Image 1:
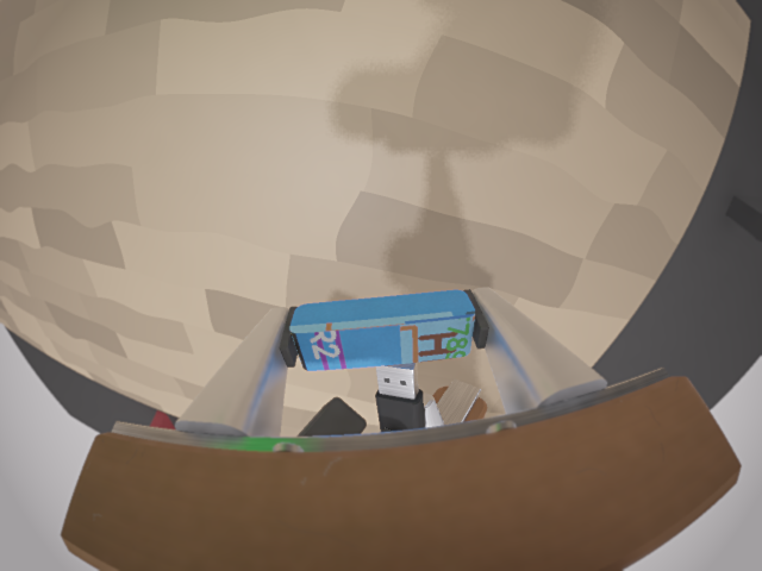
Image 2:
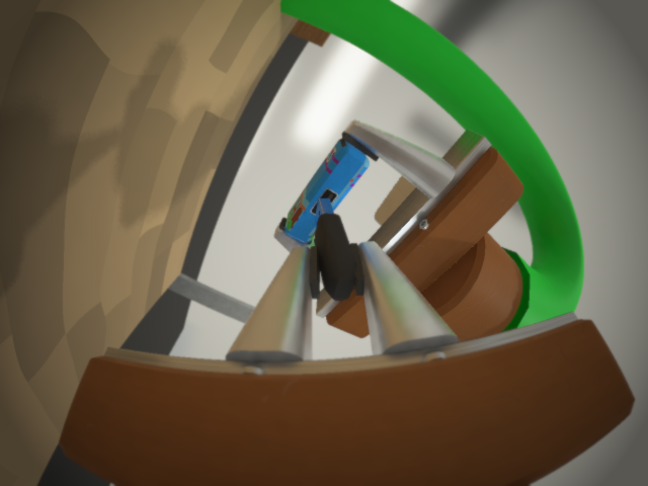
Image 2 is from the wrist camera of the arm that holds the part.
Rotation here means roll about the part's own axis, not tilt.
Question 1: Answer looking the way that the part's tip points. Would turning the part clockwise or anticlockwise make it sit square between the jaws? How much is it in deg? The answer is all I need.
anticlockwise, 15.0 degrees
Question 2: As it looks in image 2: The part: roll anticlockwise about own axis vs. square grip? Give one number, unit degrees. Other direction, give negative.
-15.0
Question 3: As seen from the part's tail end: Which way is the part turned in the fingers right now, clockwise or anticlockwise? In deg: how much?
clockwise, 15.0 degrees
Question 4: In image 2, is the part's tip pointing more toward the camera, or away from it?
away
